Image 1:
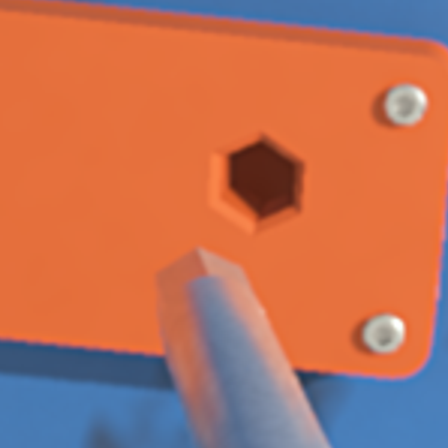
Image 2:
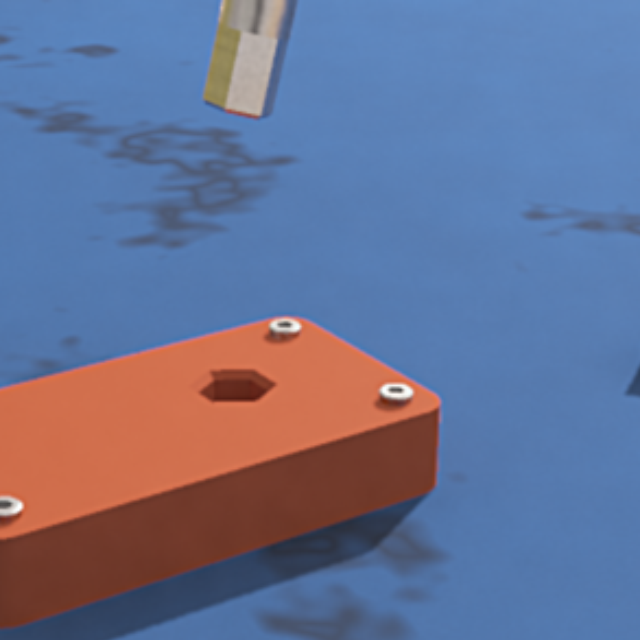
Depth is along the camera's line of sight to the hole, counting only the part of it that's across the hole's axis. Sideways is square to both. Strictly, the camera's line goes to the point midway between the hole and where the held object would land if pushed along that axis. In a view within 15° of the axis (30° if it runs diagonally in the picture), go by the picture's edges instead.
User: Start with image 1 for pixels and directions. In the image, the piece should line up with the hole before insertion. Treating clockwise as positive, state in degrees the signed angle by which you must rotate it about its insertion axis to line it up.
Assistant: +6°

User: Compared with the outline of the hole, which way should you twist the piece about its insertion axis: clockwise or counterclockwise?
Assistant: Twist it clockwise.

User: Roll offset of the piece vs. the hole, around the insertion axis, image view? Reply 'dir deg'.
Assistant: ccw 6

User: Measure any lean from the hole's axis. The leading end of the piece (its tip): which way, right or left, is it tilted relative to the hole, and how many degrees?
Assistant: Left, 14°

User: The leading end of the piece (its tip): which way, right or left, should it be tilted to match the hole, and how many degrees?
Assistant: Right, 14°

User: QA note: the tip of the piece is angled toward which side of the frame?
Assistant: Left

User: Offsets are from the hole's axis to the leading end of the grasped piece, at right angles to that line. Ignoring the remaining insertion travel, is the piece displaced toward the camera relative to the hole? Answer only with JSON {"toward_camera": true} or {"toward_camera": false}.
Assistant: {"toward_camera": false}
